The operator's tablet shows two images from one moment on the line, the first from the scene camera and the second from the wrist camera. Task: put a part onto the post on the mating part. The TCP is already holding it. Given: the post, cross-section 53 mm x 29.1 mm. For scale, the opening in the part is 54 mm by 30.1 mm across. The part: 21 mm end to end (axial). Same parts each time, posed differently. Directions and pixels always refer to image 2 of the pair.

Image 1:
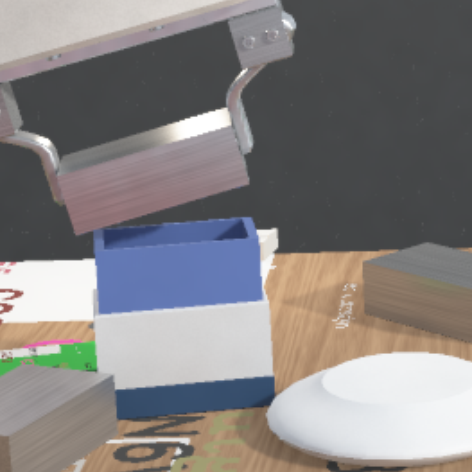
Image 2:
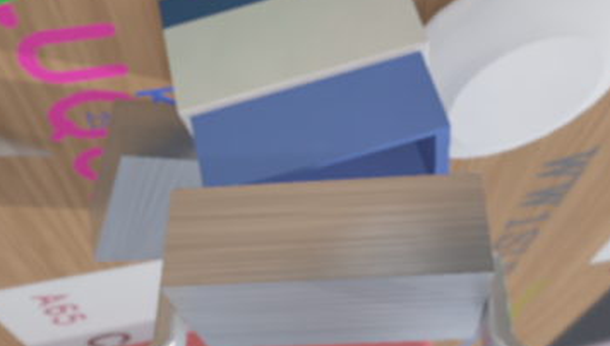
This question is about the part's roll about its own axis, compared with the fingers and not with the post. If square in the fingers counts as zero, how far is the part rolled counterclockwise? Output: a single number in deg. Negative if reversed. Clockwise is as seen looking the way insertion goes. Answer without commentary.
5

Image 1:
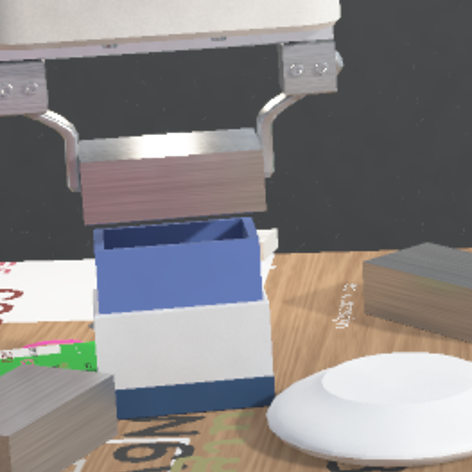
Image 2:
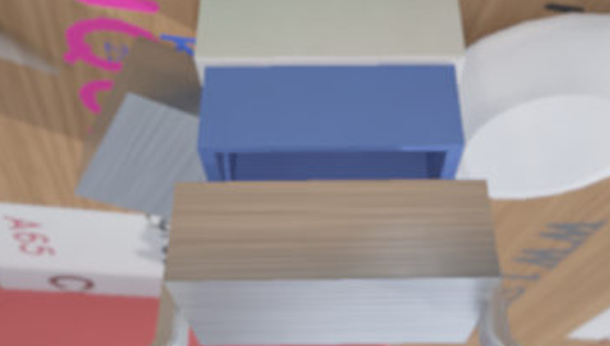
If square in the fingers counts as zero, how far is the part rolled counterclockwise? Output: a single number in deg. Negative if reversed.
0

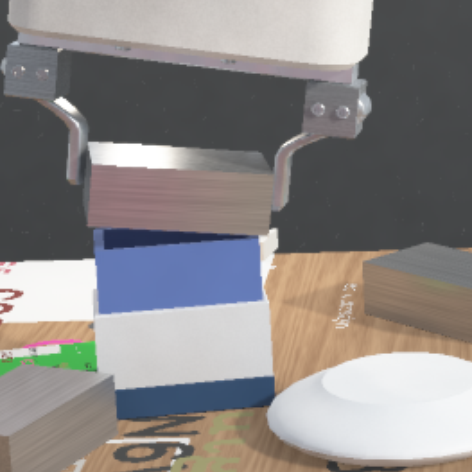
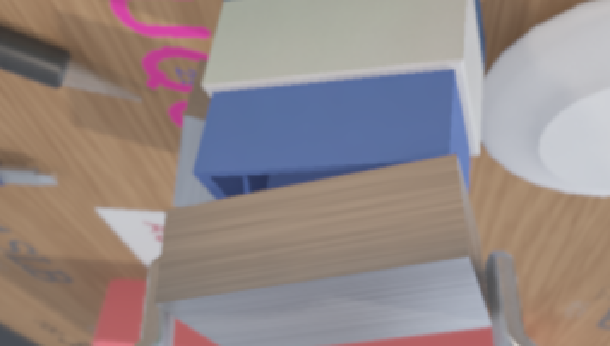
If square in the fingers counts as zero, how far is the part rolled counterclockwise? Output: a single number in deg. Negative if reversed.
18

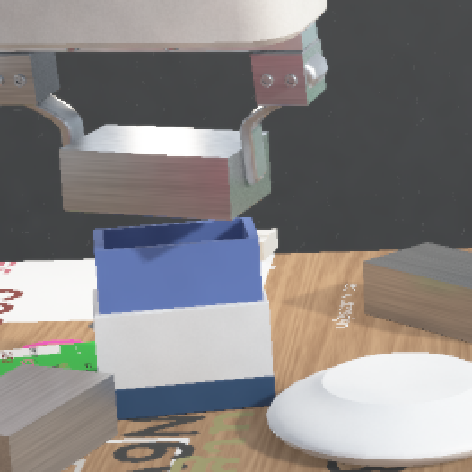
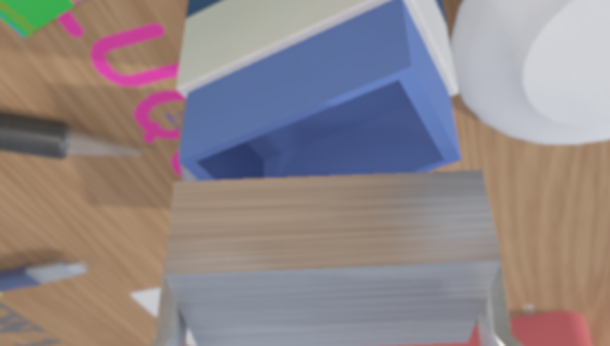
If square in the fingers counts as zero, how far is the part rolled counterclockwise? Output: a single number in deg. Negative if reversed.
0

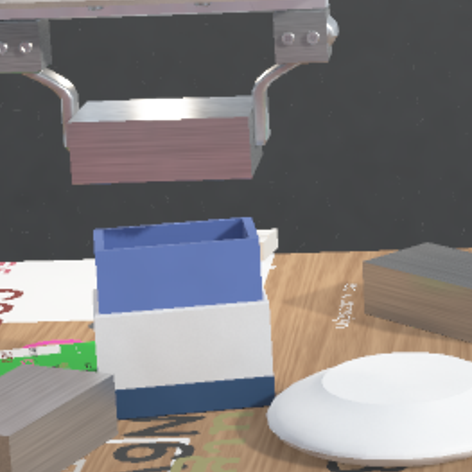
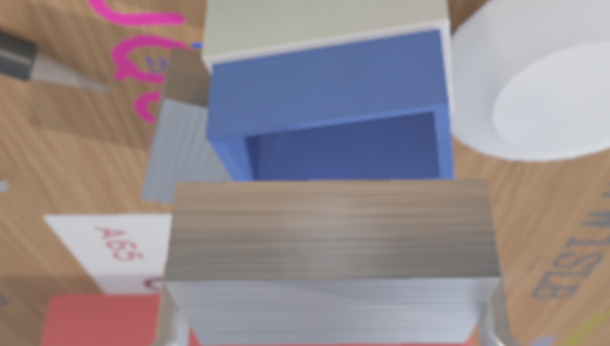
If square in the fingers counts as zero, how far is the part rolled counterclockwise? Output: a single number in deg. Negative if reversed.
0

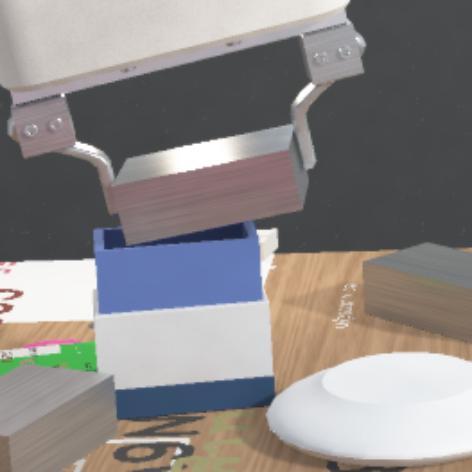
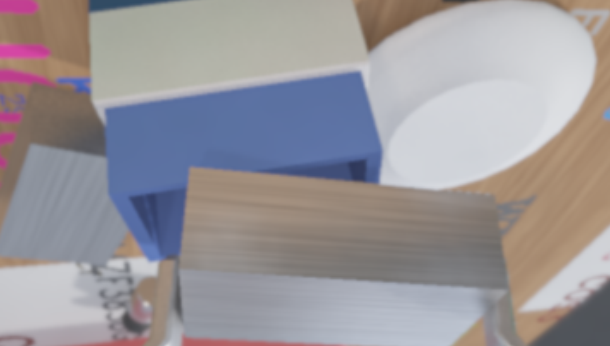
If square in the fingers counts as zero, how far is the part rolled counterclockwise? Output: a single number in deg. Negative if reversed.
-10
